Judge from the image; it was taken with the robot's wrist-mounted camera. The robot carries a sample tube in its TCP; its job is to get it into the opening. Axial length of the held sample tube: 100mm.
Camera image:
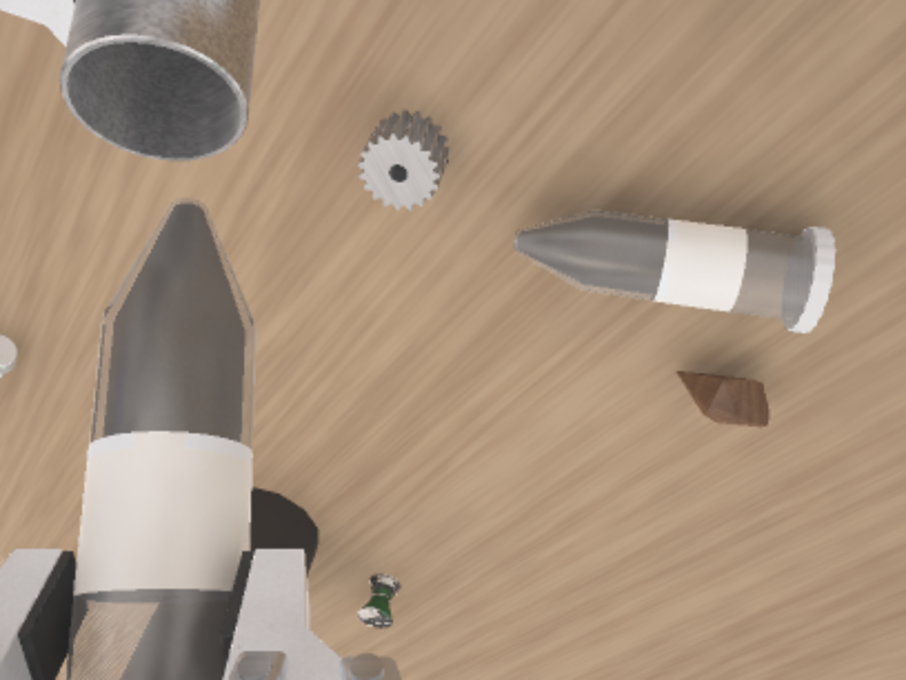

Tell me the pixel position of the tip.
(189, 207)
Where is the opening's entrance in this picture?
(156, 105)
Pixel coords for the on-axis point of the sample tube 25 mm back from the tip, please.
(181, 324)
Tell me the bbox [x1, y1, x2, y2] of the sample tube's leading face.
[170, 198, 207, 216]
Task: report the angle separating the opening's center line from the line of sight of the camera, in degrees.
51
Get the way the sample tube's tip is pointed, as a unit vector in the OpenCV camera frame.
[-0.03, -0.94, 0.34]
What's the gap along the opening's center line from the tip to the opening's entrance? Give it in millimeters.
7.3 mm
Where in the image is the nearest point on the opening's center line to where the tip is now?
(151, 138)
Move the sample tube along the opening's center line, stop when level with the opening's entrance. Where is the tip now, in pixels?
(192, 176)
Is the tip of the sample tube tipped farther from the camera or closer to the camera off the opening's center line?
closer
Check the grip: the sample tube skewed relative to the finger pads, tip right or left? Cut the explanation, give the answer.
left
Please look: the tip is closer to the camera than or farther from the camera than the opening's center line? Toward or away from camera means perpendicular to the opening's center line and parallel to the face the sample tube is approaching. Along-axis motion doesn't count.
farther
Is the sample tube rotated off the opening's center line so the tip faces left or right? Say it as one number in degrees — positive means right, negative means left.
-3
